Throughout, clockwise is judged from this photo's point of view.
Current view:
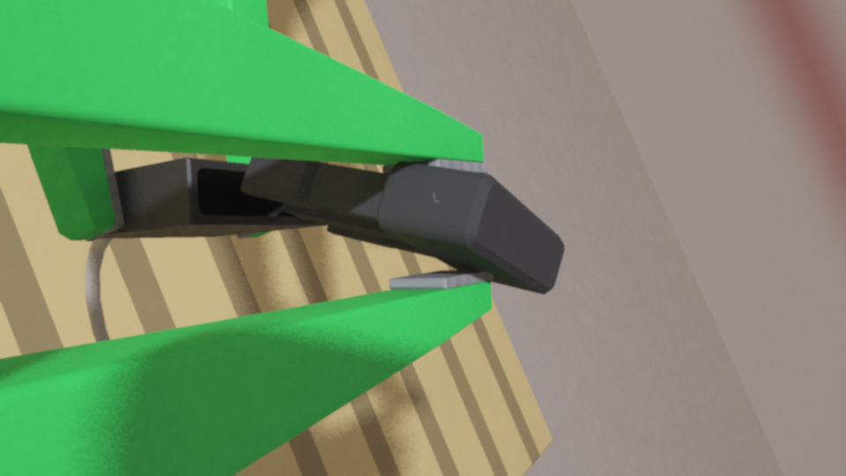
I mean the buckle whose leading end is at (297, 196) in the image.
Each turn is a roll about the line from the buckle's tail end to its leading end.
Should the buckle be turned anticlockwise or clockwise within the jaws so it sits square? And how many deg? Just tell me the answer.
Anticlockwise, 18°
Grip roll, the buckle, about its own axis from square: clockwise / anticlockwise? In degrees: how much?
Clockwise, 18°
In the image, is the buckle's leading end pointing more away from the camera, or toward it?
Away
